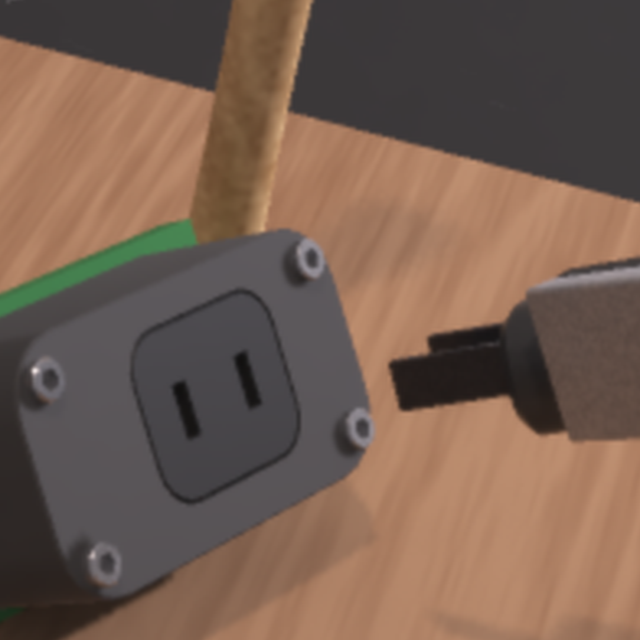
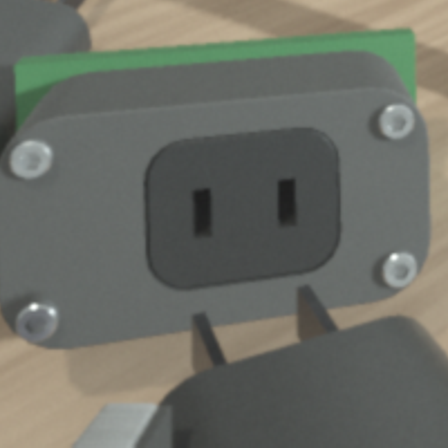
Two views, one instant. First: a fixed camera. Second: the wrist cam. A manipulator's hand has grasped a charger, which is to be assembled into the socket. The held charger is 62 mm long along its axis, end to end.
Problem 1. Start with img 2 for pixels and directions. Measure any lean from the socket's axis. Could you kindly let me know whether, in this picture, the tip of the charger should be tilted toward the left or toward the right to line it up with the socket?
The tip should be tilted toward the right.

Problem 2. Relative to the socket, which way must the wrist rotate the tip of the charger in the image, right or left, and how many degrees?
Right, 15 degrees

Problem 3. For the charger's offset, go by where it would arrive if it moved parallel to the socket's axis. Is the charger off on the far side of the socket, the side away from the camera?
Yes

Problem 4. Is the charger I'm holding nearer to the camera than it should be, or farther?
It's farther than it should be.

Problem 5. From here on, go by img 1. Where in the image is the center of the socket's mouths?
(217, 395)

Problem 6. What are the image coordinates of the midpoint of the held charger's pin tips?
(414, 372)

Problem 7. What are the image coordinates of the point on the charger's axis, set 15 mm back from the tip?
(529, 354)

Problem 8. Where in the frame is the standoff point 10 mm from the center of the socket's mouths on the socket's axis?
(275, 387)

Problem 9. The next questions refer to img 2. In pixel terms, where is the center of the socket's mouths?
(245, 208)

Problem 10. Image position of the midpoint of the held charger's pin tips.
(251, 322)

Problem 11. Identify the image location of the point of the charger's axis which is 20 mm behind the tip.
(303, 422)

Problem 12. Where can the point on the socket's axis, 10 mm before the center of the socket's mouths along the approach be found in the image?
(244, 237)

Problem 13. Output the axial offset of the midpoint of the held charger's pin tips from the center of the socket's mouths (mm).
31.6 mm

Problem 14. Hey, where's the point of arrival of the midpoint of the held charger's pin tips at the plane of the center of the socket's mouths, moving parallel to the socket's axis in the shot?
(251, 212)

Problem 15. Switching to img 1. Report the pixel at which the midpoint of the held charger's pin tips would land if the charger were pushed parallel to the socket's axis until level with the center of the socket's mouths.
(223, 399)
